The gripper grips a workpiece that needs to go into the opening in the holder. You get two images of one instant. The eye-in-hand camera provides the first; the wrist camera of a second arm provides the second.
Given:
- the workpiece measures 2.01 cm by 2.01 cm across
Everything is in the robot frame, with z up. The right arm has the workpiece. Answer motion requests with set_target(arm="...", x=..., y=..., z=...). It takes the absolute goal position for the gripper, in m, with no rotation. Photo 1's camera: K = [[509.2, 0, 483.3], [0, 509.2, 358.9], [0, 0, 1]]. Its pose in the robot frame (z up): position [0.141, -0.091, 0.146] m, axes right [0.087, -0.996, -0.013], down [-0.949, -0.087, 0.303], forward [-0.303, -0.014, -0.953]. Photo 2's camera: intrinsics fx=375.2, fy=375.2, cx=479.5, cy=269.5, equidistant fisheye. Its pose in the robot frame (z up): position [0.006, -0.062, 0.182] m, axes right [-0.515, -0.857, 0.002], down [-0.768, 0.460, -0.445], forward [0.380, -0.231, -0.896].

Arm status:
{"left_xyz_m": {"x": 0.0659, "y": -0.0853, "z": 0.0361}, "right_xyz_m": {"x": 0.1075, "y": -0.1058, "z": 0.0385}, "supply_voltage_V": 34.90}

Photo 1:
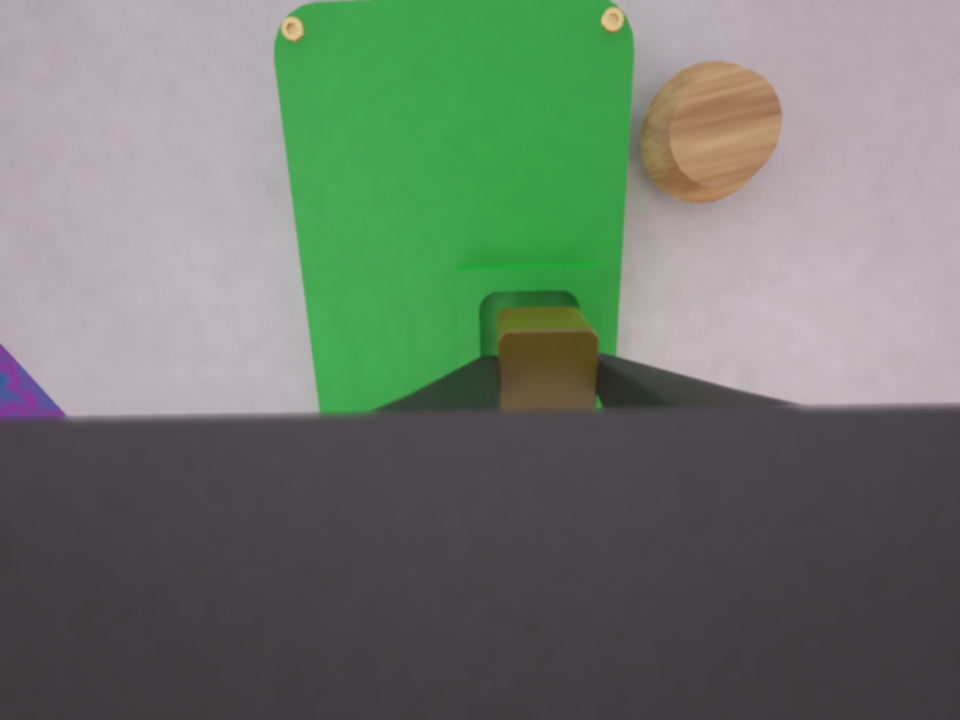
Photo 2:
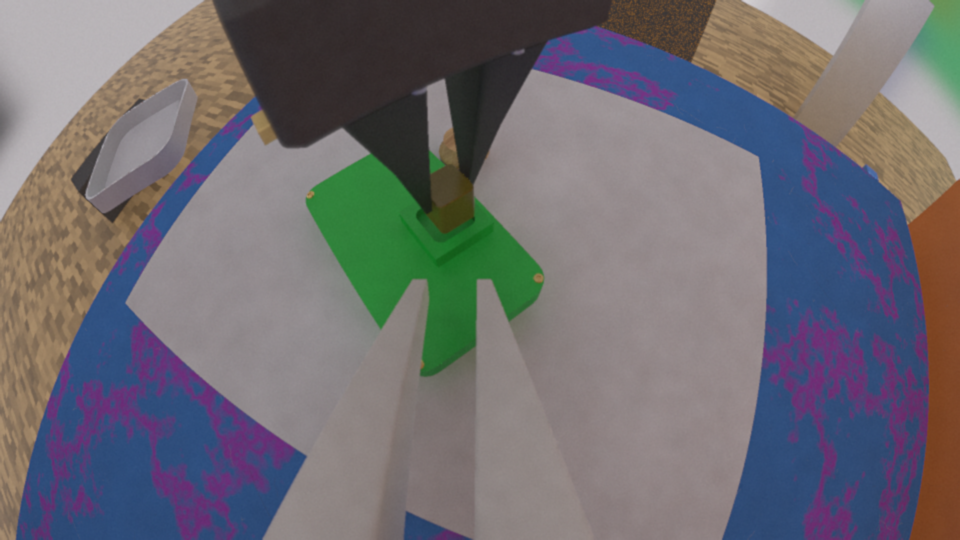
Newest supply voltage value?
34.90 V
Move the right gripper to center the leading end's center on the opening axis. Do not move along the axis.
set_target(arm="right", x=0.1082, y=-0.1037, z=0.0385)
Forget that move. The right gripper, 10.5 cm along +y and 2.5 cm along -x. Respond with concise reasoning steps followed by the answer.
Now at {"x": 0.1075, "y": -0.1058, "z": 0.0385}
Move by {"x": -0.0250, "y": 0.1050, "z": 0.0000}
x: 0.1075 - 0.0250 = 0.0825
y: -0.1058 + 0.1050 = -0.0008
z: 0.0385 + 0.0000 = 0.0385
Answer: set_target(arm="right", x=0.0825, y=-0.0008, z=0.0385)
